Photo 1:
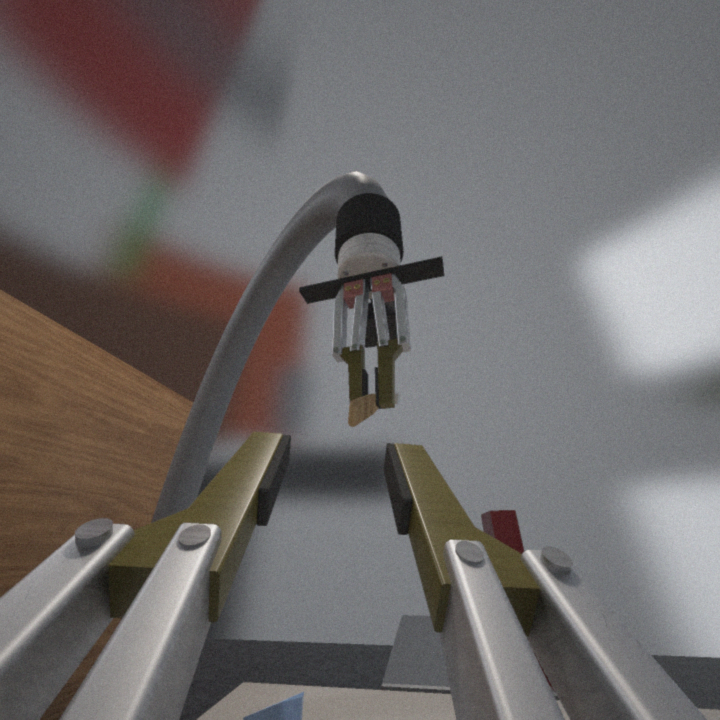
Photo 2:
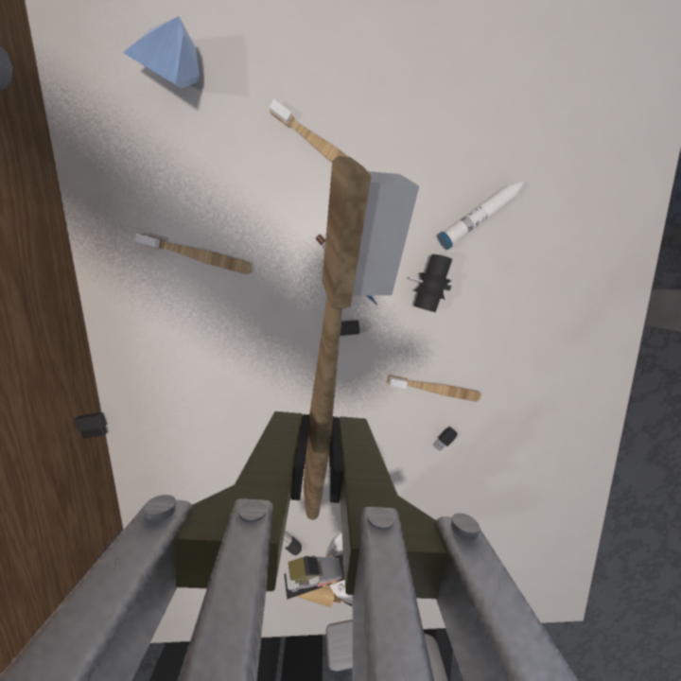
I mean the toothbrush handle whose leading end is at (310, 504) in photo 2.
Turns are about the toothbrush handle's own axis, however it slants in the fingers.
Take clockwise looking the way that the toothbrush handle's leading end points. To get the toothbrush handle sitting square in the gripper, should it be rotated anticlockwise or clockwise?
Clockwise

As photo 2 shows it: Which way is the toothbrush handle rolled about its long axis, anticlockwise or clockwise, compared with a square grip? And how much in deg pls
Anticlockwise, 13 deg

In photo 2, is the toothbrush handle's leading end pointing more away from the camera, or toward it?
Away

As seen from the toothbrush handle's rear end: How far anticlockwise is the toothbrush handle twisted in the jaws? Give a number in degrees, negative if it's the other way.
13

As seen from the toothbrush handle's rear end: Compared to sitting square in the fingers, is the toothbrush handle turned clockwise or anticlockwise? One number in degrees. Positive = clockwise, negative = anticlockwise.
-13
